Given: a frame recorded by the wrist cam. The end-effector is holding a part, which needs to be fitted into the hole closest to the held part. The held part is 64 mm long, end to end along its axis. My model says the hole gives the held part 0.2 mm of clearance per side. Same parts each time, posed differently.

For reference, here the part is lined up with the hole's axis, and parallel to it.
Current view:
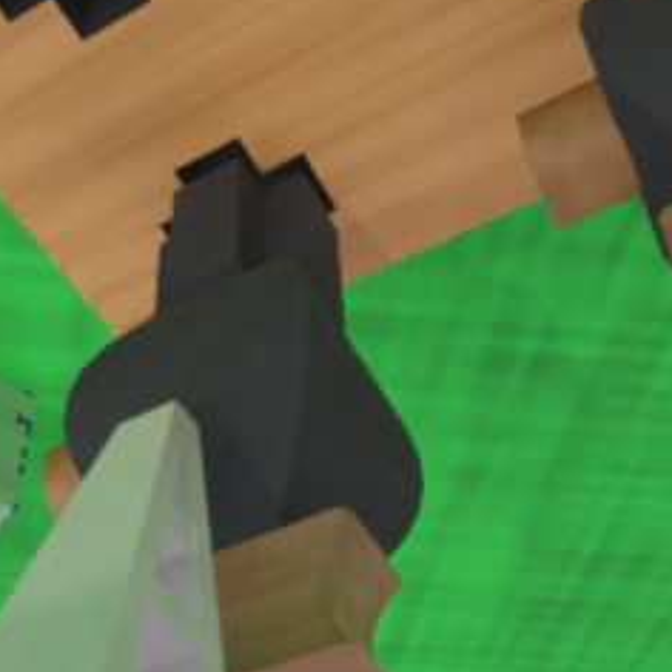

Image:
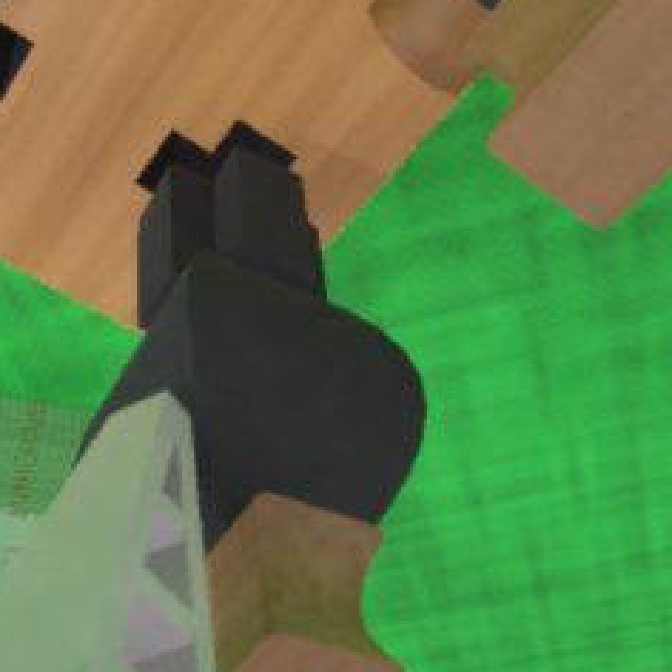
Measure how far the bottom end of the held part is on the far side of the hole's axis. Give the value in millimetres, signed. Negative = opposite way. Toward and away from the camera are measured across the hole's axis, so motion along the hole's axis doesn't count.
-1.6
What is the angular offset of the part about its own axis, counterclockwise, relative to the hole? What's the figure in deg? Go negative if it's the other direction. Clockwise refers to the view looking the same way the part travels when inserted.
7
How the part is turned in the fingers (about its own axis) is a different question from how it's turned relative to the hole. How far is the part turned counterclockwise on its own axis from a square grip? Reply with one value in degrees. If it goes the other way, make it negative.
32
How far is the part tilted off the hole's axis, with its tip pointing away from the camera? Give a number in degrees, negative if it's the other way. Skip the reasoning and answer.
-2
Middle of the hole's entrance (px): (221, 197)
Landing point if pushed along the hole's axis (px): (228, 185)
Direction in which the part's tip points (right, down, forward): [-0.05, -0.79, 0.61]

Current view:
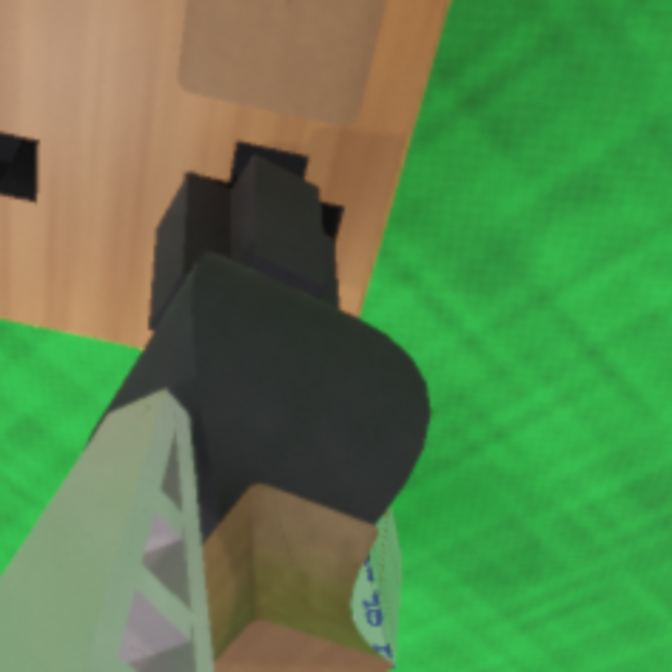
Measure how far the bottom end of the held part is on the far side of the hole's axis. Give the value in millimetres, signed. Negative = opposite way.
-2.1
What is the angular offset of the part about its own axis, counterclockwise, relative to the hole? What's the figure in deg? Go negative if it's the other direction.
-20
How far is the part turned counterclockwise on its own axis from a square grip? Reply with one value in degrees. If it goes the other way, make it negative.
32
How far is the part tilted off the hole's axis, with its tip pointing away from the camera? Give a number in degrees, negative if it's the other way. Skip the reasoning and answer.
0
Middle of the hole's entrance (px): (259, 220)
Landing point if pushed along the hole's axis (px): (252, 202)
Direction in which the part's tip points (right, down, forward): [0.00, -0.77, 0.64]

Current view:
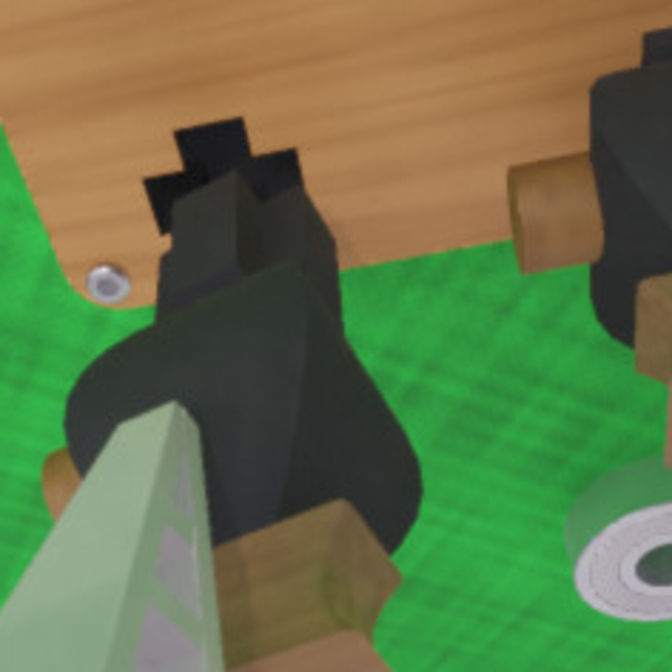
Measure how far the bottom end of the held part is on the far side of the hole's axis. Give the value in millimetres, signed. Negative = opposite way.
-0.5
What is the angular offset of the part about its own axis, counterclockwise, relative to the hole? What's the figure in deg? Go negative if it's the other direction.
17
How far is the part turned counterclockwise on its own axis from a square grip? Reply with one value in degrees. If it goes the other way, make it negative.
0
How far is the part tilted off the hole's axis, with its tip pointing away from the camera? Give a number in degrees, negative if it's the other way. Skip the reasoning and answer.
2
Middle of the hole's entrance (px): (226, 193)
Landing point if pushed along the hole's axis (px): (246, 189)
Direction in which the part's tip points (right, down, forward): [0.00, -0.74, 0.67]

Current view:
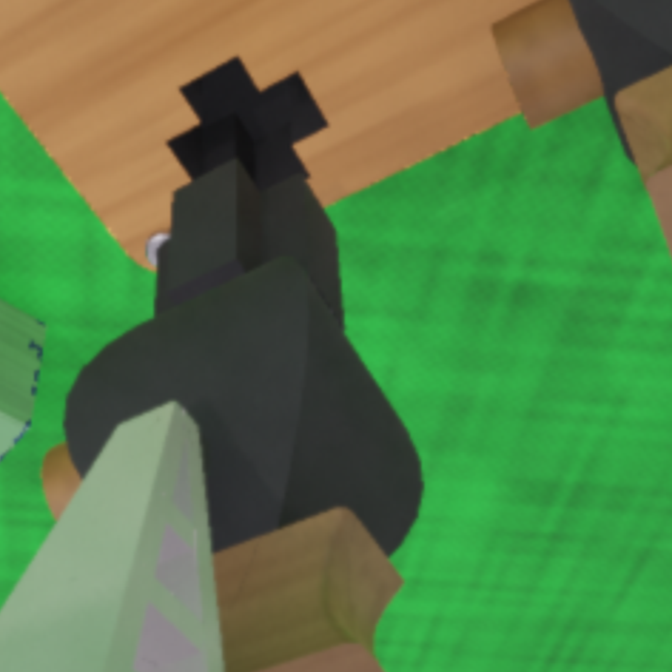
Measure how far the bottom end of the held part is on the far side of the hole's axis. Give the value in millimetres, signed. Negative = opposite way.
0.1
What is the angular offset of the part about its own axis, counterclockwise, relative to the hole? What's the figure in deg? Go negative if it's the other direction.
0
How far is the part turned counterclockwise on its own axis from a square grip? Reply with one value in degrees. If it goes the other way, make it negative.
0
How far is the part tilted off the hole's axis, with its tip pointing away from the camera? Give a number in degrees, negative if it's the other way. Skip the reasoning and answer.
0
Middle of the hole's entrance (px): (246, 134)
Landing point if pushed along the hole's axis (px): (246, 135)
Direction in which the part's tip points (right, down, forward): [0.00, -0.77, 0.64]

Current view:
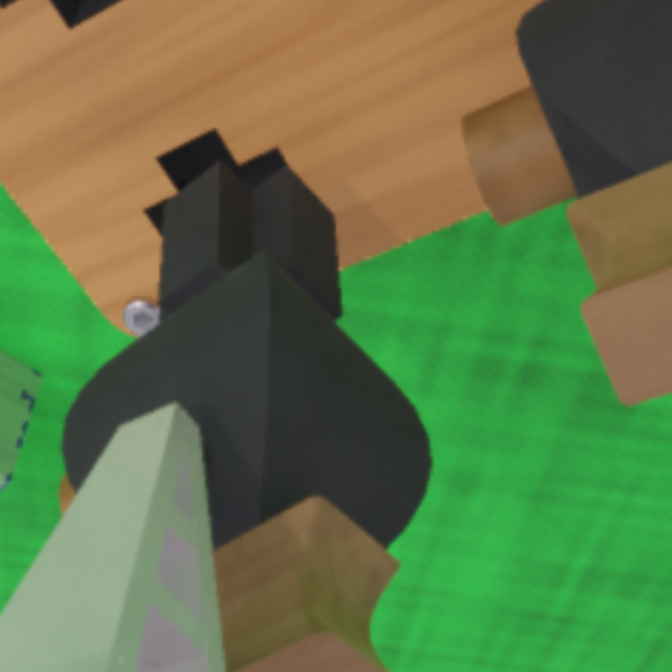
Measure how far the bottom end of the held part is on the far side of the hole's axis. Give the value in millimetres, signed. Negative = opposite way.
-3.6
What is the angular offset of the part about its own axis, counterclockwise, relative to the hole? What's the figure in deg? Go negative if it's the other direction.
11
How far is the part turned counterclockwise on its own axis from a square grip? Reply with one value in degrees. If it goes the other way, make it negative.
11
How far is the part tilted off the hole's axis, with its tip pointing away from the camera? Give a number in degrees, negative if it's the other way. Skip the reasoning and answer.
0
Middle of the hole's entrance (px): (225, 206)
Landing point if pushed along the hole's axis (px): (254, 185)
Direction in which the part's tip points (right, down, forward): [0.00, -0.77, 0.64]

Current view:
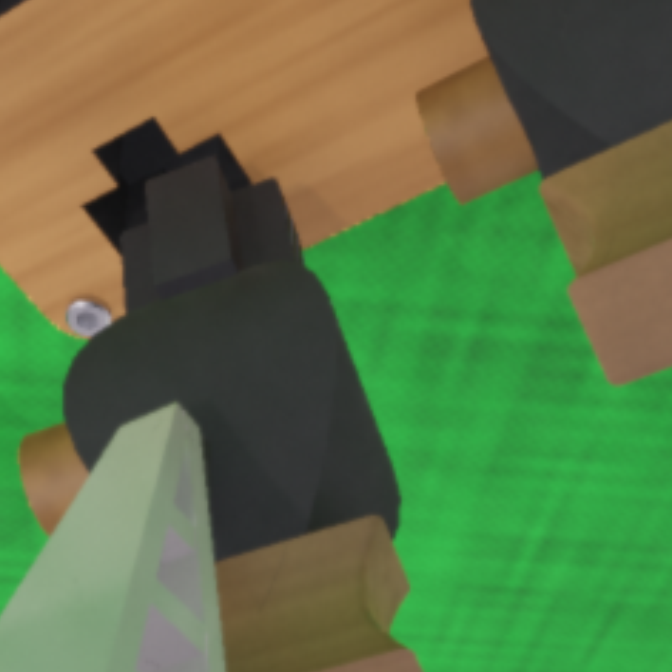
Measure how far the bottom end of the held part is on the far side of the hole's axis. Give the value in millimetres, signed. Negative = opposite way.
0.0
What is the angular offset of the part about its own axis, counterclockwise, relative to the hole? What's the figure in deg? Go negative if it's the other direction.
-10
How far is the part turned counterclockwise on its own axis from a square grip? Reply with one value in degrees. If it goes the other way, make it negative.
-10
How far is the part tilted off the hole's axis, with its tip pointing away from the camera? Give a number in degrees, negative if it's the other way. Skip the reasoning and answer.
0
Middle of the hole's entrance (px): (168, 197)
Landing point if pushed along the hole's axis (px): (210, 200)
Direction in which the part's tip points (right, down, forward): [-0.10, -0.77, 0.63]

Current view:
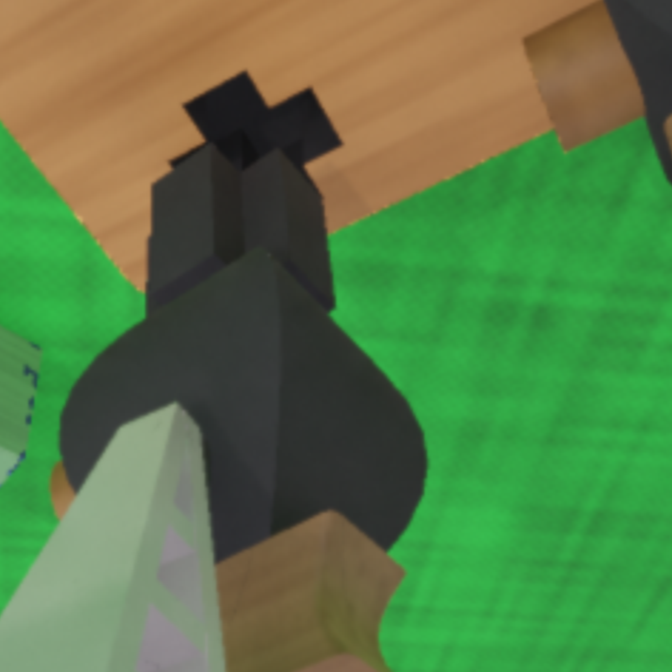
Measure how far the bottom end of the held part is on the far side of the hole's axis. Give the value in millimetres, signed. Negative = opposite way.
1.4
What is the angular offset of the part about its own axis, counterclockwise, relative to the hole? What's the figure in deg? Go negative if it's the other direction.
8
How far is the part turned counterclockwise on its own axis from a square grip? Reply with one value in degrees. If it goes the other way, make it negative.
8
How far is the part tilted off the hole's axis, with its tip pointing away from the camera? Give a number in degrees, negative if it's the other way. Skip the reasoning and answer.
-4
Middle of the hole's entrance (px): (255, 153)
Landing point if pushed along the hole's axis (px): (233, 164)
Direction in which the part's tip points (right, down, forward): [-0.04, -0.81, 0.59]
